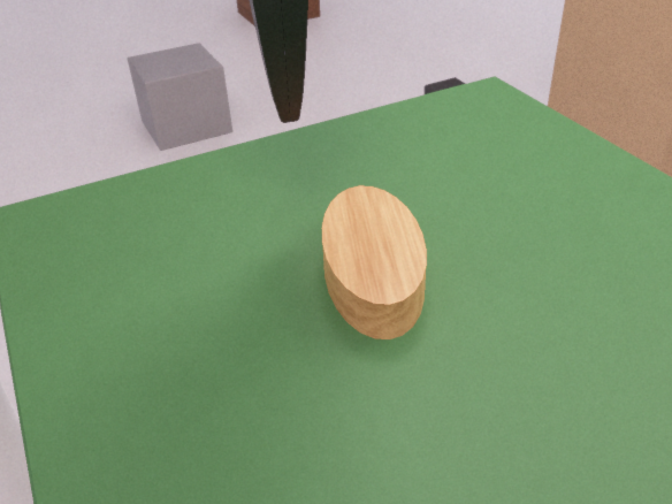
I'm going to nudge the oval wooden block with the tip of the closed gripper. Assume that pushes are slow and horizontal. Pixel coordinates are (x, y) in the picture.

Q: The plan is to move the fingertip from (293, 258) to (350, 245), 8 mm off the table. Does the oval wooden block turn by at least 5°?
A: Yes
